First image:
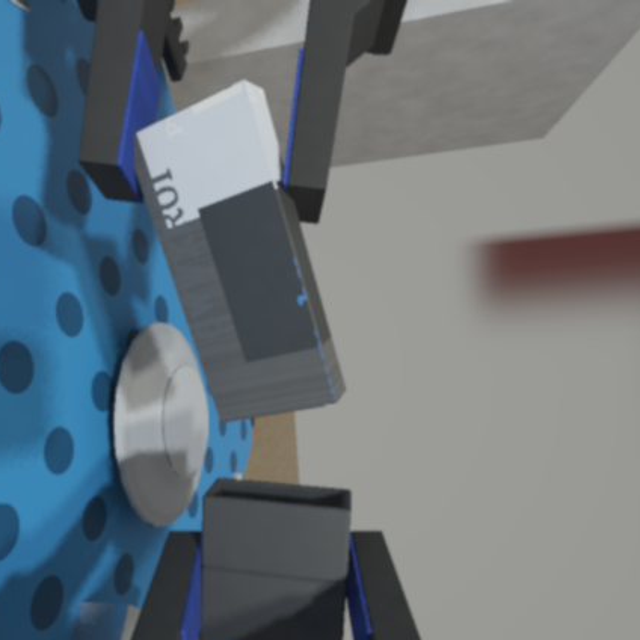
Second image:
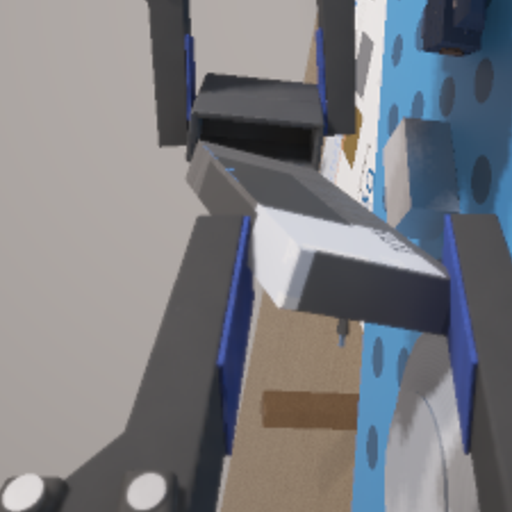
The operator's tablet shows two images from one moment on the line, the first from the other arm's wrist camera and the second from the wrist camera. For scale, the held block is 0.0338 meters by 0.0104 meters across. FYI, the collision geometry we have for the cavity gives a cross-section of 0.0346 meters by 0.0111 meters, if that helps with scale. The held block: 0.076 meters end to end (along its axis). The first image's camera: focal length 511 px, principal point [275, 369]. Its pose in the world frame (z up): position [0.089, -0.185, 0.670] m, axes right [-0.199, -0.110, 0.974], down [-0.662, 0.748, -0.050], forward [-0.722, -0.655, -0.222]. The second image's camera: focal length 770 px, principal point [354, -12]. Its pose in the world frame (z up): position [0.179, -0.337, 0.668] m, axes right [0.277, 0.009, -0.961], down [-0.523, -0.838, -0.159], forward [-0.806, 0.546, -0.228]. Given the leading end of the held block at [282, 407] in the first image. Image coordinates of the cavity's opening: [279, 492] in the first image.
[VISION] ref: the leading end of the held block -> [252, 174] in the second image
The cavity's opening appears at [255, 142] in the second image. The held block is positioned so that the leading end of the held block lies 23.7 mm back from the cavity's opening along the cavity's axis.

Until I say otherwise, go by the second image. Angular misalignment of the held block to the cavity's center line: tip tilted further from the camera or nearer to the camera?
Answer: Further
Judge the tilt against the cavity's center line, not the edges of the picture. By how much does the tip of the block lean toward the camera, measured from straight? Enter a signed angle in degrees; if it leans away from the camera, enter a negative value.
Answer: -8°
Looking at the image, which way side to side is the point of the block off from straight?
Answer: Left
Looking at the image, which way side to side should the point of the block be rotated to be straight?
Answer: Right
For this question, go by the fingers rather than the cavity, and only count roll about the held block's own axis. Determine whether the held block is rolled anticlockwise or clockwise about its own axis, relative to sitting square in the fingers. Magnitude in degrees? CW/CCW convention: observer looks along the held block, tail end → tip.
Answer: Clockwise, 20°
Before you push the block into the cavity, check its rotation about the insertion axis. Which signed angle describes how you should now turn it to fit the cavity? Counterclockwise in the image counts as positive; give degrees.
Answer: +14°
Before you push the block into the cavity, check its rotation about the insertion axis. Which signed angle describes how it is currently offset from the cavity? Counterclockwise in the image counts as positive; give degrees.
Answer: -14°
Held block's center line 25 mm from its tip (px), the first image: [255, 318]
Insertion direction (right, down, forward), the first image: [-0.04, 0.99, 0.13]
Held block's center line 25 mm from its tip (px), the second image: [282, 203]
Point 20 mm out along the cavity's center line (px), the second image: [252, 168]
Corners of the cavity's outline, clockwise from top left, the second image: [198, 118], [316, 130], [311, 166], [194, 155]
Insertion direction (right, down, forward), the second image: [-0.09, -0.15, 0.98]
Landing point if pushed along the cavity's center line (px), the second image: [255, 142]
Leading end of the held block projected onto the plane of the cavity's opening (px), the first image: [279, 492]
